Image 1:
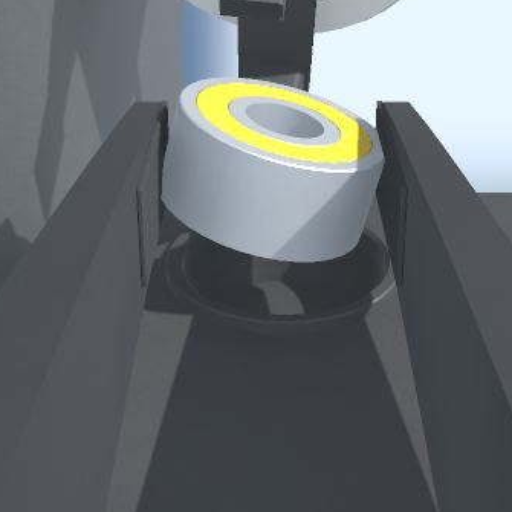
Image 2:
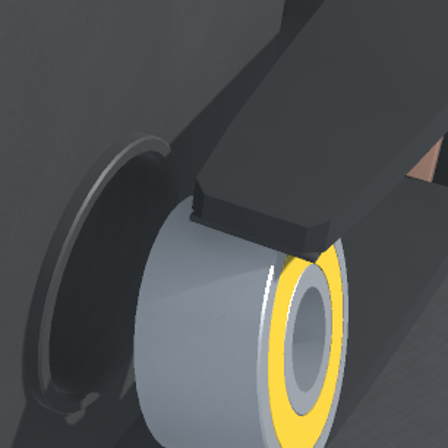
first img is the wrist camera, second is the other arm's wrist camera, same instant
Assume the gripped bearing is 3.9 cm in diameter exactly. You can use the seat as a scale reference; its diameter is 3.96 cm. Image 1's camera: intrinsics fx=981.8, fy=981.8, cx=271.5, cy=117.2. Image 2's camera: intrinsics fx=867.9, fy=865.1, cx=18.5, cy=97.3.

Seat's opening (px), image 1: (283, 255)
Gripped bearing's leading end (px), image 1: (260, 205)
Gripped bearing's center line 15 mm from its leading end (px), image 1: (280, 133)
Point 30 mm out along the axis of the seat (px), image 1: (284, 112)
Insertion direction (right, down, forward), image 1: [0.00, 0.93, 0.37]
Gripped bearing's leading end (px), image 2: (194, 319)
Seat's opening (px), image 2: (118, 275)
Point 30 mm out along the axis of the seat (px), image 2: (307, 349)
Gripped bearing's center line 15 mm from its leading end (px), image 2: (290, 335)
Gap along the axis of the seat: 12.4 mm
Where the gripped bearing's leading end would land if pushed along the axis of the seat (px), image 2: (124, 290)
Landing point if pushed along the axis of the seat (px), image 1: (260, 262)

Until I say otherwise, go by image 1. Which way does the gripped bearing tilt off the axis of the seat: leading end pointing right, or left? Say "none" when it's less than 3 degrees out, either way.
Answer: Left

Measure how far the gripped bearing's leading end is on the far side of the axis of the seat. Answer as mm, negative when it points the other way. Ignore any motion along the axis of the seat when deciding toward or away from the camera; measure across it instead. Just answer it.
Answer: -2.8

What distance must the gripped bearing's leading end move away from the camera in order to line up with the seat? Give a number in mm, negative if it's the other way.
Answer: 2.8

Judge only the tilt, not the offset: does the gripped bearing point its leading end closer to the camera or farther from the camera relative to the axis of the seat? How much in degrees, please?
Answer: Closer, 1 degree

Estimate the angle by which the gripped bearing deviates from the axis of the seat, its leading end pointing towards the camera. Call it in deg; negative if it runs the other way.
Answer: 1

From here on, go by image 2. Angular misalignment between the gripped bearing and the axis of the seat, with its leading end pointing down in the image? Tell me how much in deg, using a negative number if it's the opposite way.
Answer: 11
